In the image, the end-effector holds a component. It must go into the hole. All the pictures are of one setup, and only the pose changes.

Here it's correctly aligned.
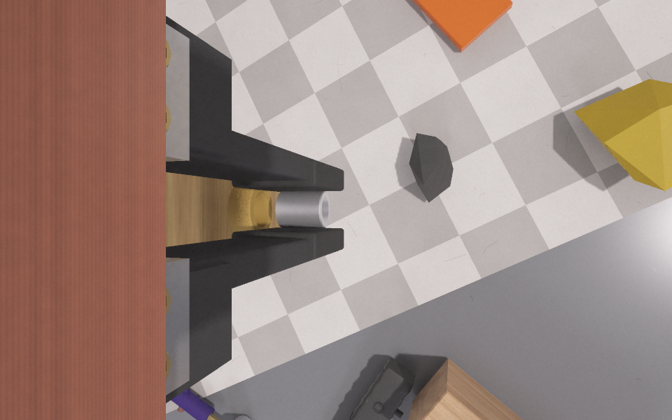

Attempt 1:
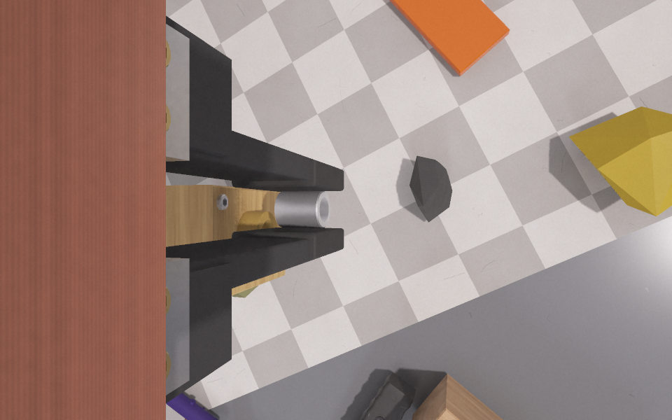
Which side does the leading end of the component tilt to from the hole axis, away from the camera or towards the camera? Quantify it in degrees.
away, 6°
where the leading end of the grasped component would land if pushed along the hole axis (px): [261, 209]
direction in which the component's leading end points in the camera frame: [-0.93, 0.00, 0.36]

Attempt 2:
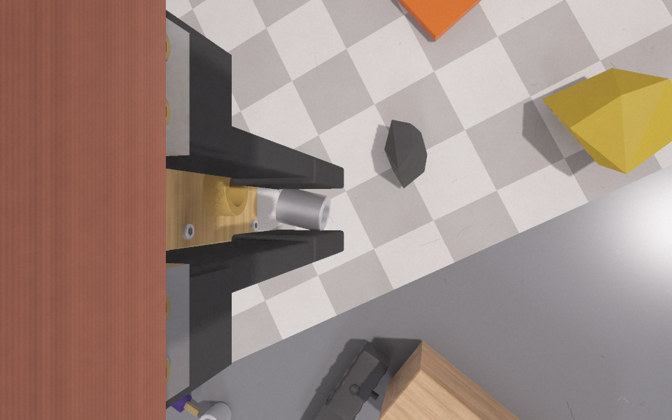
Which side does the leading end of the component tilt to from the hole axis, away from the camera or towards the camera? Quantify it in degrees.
away, 1°
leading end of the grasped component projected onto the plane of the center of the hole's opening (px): [237, 204]
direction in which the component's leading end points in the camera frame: [-0.95, -0.21, 0.24]

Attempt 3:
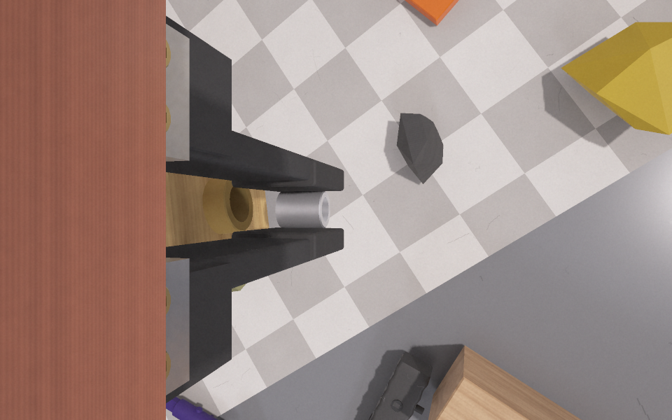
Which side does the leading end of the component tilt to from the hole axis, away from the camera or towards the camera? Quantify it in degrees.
towards, 1°
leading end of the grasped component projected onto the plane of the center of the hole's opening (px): [254, 213]
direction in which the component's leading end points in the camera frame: [-0.96, 0.00, 0.27]

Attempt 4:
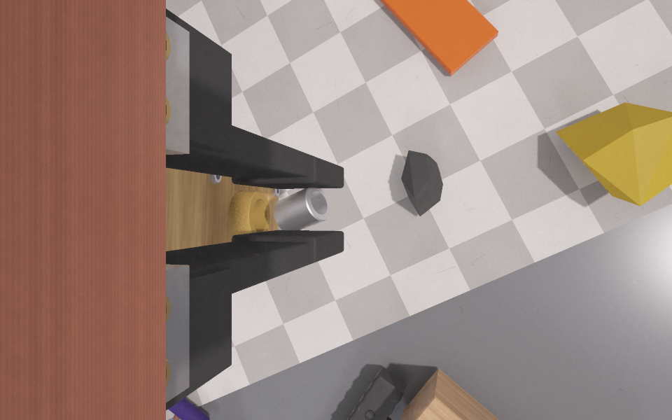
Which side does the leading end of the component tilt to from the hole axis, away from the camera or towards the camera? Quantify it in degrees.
away, 23°
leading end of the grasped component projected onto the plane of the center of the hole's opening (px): [252, 216]
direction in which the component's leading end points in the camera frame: [-0.75, 0.30, 0.59]

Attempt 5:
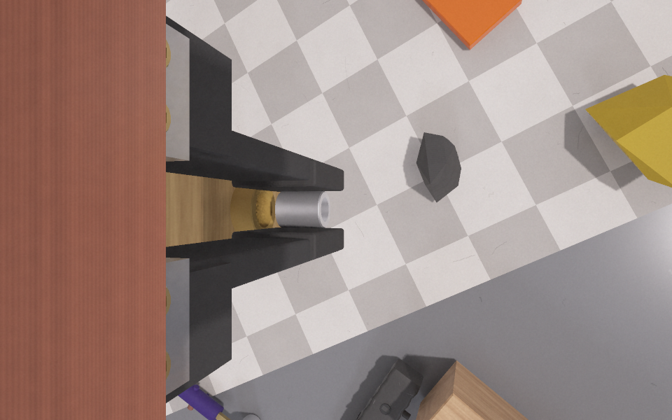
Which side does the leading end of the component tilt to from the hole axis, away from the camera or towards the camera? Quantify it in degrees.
0°
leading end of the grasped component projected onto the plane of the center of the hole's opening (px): [264, 209]
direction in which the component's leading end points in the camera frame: [-0.95, 0.00, 0.31]
